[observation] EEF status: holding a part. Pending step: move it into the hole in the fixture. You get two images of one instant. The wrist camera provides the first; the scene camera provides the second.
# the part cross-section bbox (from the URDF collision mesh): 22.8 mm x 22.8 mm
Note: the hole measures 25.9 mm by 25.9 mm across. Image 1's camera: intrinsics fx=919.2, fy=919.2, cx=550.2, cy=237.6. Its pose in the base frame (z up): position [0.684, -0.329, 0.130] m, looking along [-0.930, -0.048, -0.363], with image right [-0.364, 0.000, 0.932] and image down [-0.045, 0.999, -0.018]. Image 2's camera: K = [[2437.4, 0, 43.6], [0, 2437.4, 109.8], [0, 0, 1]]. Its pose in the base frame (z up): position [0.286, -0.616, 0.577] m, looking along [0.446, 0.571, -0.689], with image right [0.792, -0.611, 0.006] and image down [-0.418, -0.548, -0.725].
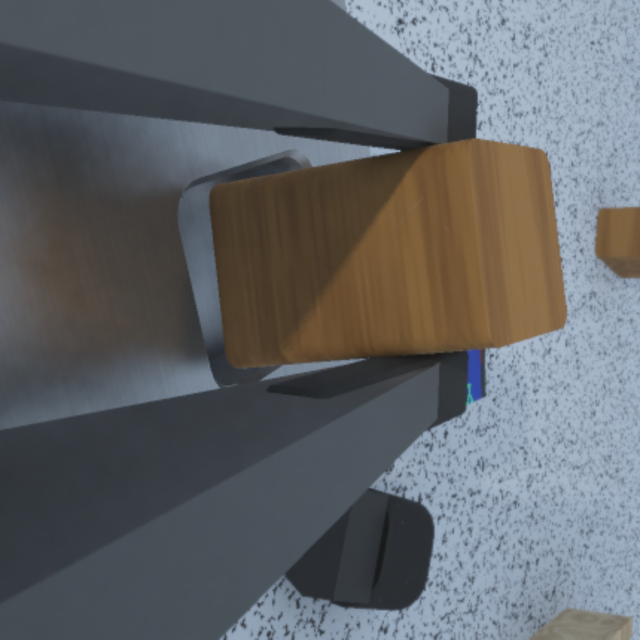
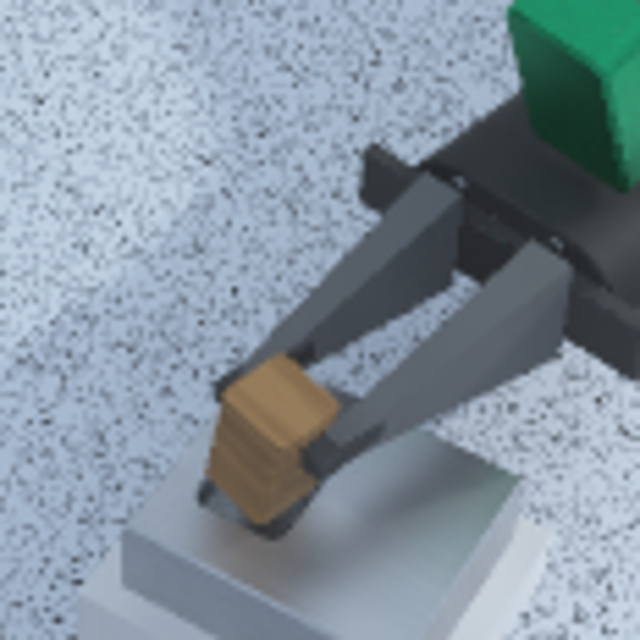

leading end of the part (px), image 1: [279, 271]
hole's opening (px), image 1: [267, 265]
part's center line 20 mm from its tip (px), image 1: [409, 254]
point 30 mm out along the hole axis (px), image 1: [469, 263]
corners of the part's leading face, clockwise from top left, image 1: [206, 182], [322, 187], [340, 346], [227, 371]
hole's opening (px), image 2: [259, 487]
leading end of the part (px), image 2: [260, 477]
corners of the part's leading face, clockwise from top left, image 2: [201, 471], [260, 429], [319, 484], [260, 528]
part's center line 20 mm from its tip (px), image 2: [272, 434]
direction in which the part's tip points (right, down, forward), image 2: [-0.09, 0.68, 0.73]
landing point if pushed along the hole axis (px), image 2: [259, 484]
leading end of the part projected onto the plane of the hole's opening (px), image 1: [262, 271]
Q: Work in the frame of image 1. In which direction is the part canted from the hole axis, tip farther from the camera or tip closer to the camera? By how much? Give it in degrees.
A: 2° farther
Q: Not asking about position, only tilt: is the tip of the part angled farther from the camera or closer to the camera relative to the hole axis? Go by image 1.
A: farther
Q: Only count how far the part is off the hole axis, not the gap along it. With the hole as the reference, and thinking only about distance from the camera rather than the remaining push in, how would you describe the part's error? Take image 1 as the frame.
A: Closer to the camera than the target
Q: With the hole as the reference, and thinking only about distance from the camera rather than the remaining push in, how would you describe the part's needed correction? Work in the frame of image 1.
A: Further from the camera
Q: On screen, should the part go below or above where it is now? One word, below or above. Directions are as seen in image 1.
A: above
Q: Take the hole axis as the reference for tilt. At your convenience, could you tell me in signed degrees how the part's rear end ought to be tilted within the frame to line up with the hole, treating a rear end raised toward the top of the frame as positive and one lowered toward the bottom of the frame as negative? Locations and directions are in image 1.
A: -6°
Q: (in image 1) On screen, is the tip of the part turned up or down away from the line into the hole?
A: down
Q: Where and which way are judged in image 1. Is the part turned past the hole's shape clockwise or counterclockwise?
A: clockwise
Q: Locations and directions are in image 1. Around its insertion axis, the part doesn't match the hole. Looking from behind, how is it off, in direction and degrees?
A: Clockwise by 15°
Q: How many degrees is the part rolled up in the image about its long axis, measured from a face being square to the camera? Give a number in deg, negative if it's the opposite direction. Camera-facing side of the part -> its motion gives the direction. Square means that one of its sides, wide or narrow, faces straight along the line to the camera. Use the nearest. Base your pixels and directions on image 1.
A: +1
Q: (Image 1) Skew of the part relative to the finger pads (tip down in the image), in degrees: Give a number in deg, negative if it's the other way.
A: +10
